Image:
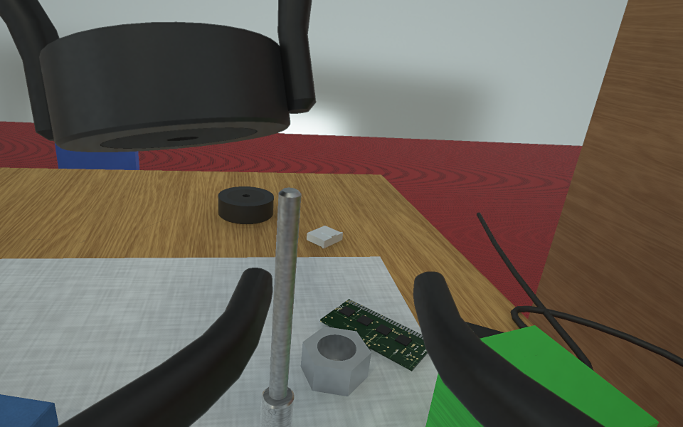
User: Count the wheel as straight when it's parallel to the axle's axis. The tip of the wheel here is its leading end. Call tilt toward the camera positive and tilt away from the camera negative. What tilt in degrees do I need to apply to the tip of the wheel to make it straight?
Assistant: -20°

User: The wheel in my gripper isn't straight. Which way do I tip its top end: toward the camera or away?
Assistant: Toward the camera.

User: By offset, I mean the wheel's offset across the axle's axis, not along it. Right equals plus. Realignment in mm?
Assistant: 25.7 mm

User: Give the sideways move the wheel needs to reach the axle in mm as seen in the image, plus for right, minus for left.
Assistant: +25.7 mm

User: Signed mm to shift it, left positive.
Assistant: -25.7 mm

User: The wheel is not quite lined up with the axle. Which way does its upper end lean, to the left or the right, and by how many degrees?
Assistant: To the left, 9°

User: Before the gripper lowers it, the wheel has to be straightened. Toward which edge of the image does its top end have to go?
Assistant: Right

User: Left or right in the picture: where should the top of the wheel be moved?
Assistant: Right
